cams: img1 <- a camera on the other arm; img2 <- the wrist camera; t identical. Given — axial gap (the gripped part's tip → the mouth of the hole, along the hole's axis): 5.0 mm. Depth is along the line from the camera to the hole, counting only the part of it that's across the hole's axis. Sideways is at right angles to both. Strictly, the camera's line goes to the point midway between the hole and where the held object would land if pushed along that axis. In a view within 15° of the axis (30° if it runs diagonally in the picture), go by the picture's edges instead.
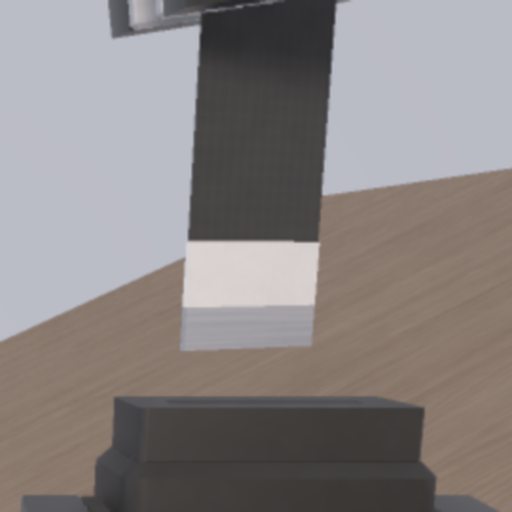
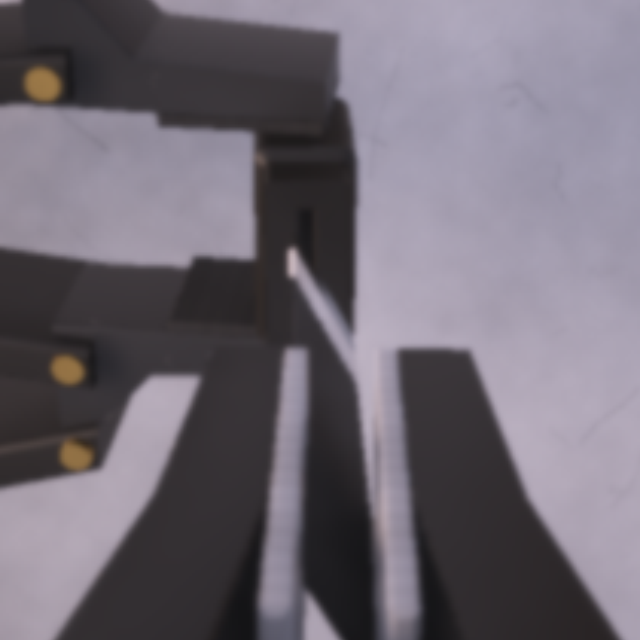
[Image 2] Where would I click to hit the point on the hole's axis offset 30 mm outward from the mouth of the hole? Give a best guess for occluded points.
[315, 423]
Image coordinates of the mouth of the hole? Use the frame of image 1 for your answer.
[264, 402]
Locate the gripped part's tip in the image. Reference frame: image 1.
[247, 347]
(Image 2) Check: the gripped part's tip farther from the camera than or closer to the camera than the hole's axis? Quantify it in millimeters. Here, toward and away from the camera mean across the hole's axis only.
closer, 1.2 mm
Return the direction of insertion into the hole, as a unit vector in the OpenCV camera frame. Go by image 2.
[-0.03, -0.39, 0.92]
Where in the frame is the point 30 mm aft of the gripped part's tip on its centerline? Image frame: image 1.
[269, 20]
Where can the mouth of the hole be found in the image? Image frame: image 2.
[306, 274]
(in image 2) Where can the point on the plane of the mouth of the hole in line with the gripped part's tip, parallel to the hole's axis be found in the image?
[320, 265]
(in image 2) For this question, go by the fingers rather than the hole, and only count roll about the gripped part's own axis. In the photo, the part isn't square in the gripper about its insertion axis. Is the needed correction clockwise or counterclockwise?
Clockwise
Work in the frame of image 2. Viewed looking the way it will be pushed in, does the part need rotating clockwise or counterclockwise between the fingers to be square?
clockwise
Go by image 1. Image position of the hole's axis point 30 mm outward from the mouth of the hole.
[287, 74]
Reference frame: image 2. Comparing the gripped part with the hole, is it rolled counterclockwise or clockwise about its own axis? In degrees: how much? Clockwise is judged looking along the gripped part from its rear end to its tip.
counterclockwise, 26 degrees
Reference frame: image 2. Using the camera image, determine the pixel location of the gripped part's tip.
[321, 286]
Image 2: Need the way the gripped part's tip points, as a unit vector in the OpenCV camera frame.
[-0.03, -0.39, 0.92]
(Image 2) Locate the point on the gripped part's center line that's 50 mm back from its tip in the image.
[345, 594]
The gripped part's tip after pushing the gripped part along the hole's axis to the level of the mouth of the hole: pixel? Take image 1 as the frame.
[244, 400]
